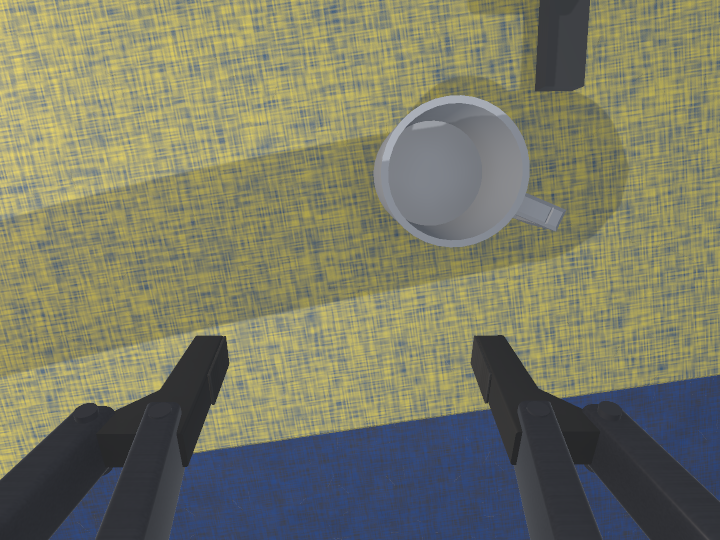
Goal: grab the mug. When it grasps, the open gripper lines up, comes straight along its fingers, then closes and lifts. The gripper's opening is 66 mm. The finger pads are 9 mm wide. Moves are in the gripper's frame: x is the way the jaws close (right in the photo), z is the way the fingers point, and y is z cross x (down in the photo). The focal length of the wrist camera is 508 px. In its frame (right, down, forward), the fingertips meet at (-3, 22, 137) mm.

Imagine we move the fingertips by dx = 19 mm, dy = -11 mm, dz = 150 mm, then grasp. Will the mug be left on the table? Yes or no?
No

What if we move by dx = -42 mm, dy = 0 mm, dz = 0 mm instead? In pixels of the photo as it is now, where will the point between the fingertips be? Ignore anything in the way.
(193, 350)

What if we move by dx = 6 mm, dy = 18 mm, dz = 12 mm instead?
(370, 375)

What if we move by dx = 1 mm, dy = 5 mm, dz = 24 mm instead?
(354, 319)

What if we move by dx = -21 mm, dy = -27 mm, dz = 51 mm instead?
(287, 197)

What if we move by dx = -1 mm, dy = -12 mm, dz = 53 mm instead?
(346, 234)

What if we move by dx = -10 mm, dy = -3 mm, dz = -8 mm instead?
(312, 355)

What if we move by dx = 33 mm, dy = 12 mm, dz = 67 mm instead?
(432, 278)
